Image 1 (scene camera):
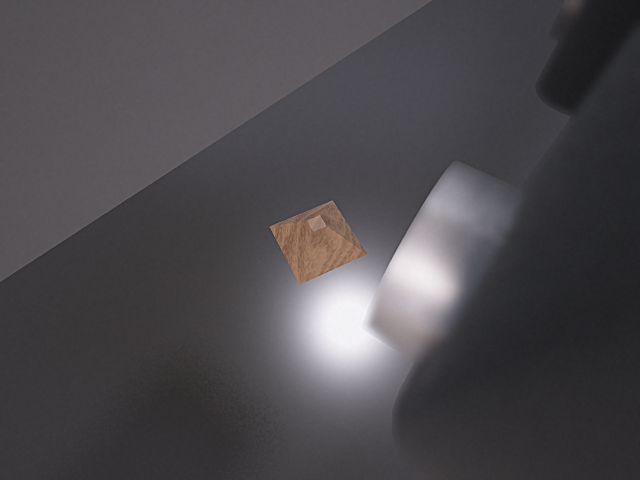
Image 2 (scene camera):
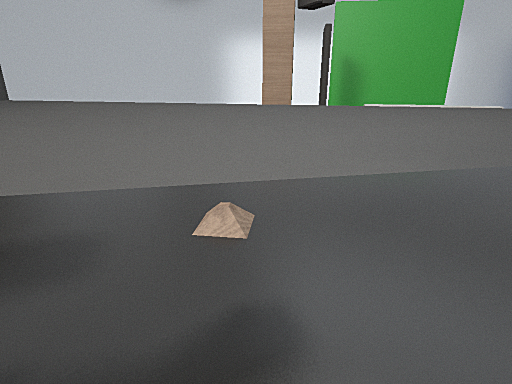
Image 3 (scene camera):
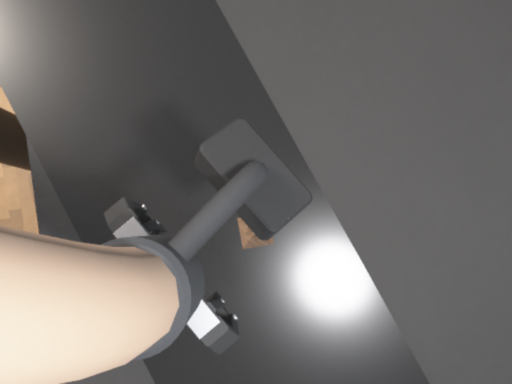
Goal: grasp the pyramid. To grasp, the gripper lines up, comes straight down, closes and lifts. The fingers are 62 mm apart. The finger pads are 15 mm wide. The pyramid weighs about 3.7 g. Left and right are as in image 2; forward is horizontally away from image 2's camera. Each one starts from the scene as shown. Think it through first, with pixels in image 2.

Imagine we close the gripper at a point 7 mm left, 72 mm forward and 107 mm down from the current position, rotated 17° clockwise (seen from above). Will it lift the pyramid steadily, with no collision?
Open fingertips: [181, 210] and [277, 207]
Their height above the table: 7 mm
Way in: clear.
The fingers overlap it by 7 mm from their tips.
They meet a corner or a slope.
That's too steep for friction to hold.
Answer: No

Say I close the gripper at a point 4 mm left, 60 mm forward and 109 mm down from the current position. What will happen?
Open fingertips: [181, 227] and [277, 211]
Their height above the table: 5 mm
Way in: clear.
The fingers overlap it by 9 mm from their tips.
They meet a corner or a slope.
That's too steep for friction to hold.
Answer: It slips out of the fingers as they lift.
